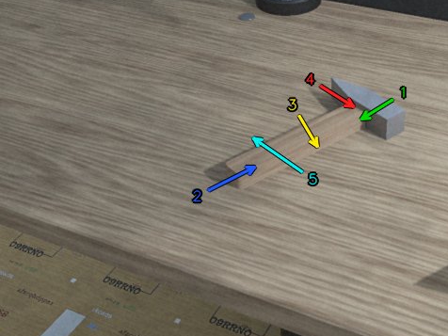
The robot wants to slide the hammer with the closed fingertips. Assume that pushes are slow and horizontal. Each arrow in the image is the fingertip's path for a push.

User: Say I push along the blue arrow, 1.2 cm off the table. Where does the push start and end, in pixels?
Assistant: From (208, 190) to (254, 167)

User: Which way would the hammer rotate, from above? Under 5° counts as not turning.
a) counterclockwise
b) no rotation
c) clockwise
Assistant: b
